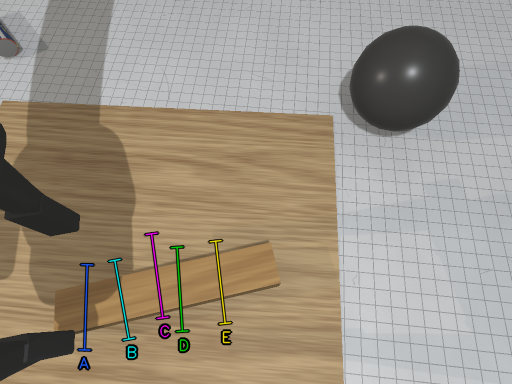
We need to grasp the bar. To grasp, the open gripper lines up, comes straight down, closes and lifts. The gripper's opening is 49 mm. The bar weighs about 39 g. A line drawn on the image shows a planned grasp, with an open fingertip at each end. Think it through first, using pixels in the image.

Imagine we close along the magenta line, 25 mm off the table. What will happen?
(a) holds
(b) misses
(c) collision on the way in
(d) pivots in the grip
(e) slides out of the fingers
Open fingertips: [151, 233] and [162, 317]
Way in: clear.
Between the pads: nothing. They close 4 mm short of it.
Answer: b
